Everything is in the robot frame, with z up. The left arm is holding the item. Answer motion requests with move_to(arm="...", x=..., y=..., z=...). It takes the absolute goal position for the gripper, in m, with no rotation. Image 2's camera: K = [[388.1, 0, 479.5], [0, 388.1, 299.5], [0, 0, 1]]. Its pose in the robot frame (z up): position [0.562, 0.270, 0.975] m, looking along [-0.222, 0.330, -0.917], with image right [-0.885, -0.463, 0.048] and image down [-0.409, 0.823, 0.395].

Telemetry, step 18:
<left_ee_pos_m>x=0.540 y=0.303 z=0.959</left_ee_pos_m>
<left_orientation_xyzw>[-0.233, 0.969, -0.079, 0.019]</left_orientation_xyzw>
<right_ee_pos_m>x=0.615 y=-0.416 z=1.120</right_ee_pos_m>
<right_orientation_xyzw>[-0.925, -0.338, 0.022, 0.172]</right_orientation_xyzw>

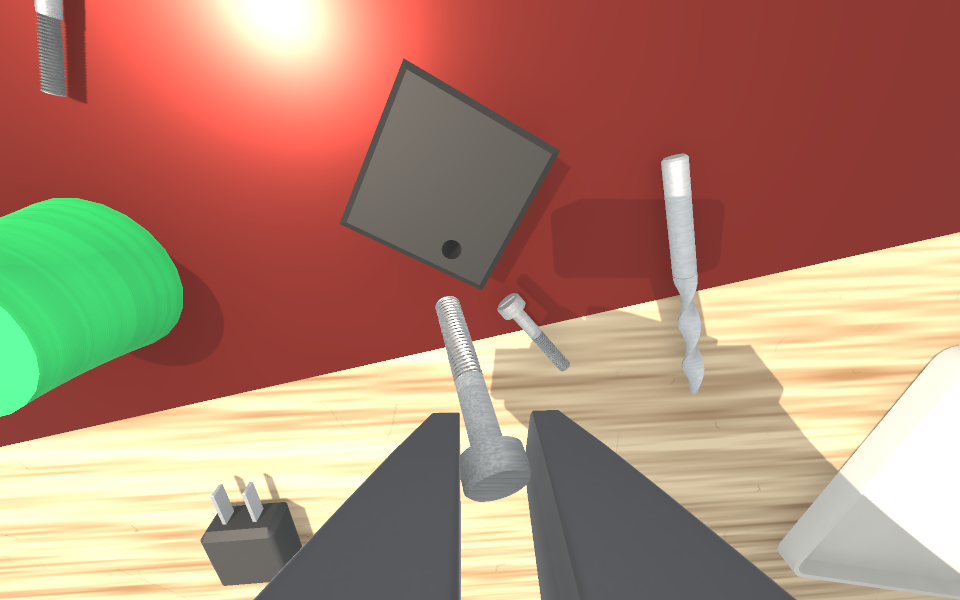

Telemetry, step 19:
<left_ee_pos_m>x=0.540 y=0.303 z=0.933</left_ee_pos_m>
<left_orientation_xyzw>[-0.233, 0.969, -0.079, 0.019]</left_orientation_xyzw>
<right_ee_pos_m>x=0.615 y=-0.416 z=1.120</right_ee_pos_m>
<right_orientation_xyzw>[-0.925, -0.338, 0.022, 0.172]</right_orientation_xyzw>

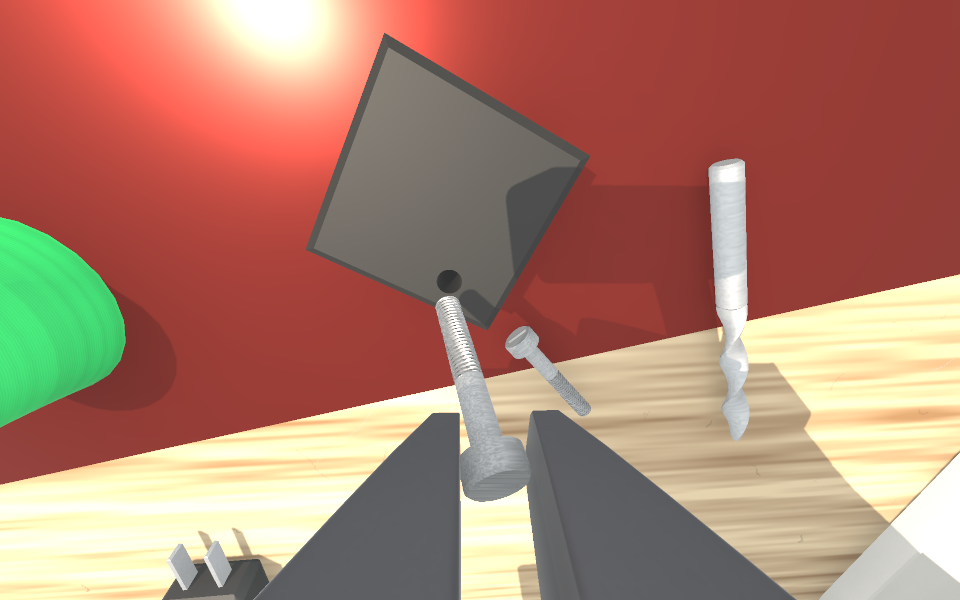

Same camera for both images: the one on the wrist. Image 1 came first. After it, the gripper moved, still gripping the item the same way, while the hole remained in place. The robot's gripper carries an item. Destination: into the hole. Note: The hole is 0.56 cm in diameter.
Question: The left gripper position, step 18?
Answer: x=0.540 y=0.303 z=0.959

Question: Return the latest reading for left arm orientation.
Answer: [-0.233, 0.969, -0.079, 0.019]

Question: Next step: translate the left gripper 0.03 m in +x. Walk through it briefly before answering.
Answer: Now at x=0.540 y=0.303 z=0.933
Move by x=0.030 y=0.000 z=0.000
x: 0.540 + 0.030 = 0.570
y: 0.303 + 0.000 = 0.303
z: 0.933 + 0.000 = 0.933
Final answer: move_to(arm="left", x=0.570, y=0.303, z=0.933)
